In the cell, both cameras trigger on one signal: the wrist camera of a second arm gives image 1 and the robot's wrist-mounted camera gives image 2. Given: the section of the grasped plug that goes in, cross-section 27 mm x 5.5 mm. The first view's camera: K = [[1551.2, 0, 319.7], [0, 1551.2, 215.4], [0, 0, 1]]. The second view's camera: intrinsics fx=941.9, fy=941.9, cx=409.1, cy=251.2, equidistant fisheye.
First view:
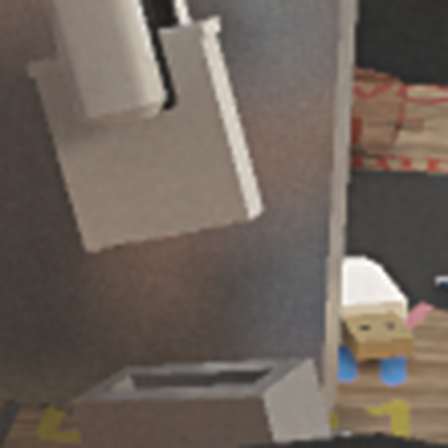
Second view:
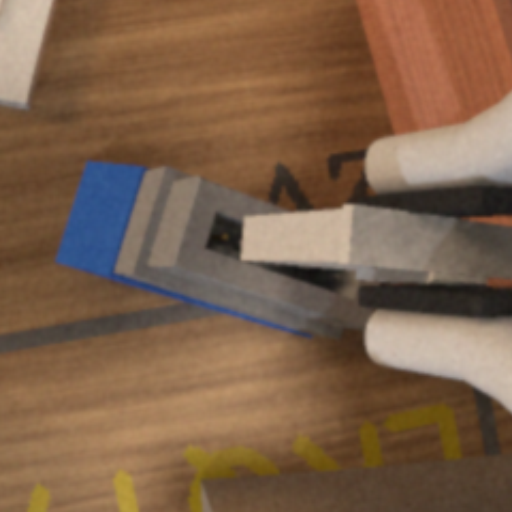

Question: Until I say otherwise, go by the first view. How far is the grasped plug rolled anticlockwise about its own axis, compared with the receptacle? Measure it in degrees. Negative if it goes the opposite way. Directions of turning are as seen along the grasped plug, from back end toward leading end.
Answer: 12.6
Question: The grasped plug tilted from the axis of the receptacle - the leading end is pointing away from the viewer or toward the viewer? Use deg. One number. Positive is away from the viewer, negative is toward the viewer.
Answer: -0.4
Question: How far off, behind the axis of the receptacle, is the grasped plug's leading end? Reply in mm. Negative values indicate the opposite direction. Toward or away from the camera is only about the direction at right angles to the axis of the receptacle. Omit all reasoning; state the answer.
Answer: -3
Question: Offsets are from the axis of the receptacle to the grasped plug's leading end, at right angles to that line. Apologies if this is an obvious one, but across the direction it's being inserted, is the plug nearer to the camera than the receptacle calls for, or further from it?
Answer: nearer
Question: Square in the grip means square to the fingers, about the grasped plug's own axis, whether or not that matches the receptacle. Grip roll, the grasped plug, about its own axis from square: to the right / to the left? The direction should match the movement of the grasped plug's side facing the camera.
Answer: Left
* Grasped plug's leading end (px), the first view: x=174, y=232
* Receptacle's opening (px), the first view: x=189, y=379
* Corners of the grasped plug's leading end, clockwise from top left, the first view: x=86, y=252, x=101, y=241, x=263, y=211, x=251, y=221
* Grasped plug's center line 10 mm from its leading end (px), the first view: x=155, y=167
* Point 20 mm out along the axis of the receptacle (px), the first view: x=156, y=255
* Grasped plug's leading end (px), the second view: x=333, y=247
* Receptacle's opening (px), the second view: x=287, y=257
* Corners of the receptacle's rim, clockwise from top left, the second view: x=215, y=211, x=363, y=264, x=354, y=299, x=204, y=248
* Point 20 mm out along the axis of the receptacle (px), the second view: x=347, y=257
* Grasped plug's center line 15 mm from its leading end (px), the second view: x=393, y=247
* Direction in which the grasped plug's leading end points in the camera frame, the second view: [-0.56, 0.00, 0.83]
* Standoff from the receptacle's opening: 23 mm
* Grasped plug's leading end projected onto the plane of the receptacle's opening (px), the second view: x=263, y=248
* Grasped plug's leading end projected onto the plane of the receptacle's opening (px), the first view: x=212, y=378
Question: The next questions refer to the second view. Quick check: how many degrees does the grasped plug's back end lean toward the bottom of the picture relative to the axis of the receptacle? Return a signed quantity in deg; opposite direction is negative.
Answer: 0.0
